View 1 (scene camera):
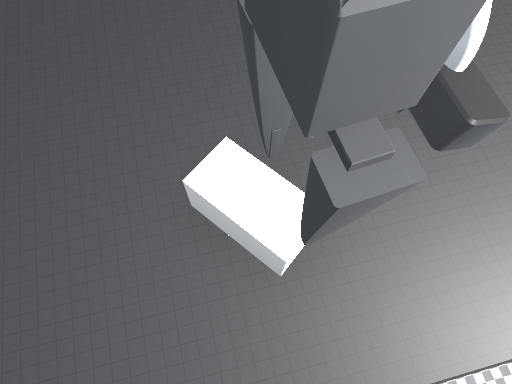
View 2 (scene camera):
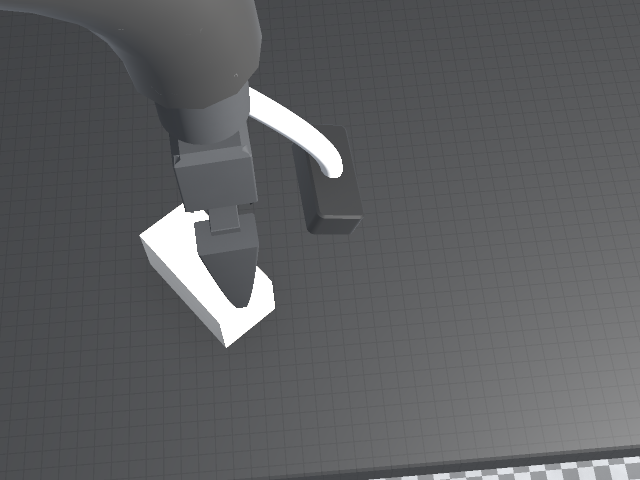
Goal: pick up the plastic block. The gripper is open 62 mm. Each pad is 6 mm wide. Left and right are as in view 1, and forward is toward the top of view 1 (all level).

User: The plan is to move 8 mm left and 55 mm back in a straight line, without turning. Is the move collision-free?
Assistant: Yes
